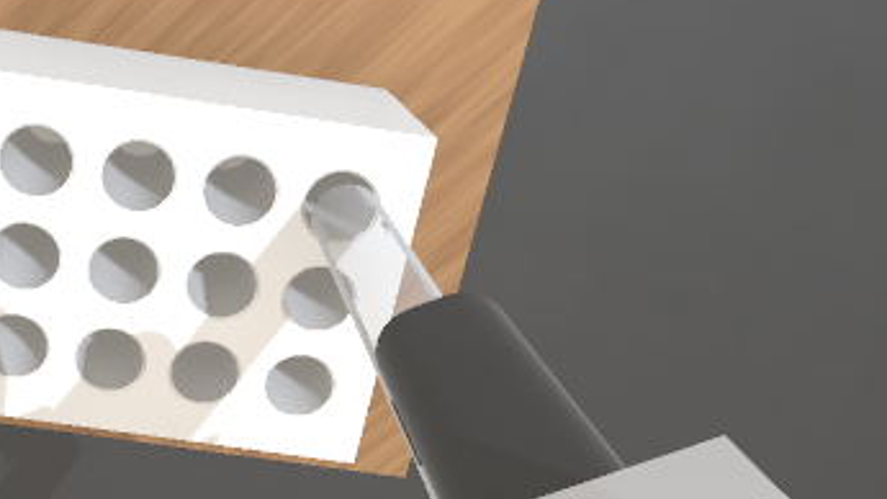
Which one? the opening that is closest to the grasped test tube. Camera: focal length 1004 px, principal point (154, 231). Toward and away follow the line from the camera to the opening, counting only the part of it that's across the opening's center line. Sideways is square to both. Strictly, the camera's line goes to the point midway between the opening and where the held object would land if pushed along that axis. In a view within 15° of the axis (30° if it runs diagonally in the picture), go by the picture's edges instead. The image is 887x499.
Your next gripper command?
It's lined up and straight, so slide it straight in.
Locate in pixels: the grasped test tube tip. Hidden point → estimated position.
(346, 216)
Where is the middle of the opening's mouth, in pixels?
(340, 207)
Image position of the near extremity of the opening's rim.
(324, 178)
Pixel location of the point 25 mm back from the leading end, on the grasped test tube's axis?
(366, 254)
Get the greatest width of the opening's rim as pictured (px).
73
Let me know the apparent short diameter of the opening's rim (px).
67
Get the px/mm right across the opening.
4.1
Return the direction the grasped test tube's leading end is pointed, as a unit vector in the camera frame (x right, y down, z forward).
[0.00, -0.34, 0.94]
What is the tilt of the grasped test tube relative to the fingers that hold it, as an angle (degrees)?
0
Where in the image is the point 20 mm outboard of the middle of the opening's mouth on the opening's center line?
(356, 235)
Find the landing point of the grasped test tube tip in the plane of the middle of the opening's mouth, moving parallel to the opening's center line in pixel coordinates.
(340, 207)
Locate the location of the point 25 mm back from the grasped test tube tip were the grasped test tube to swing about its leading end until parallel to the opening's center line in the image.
(366, 253)
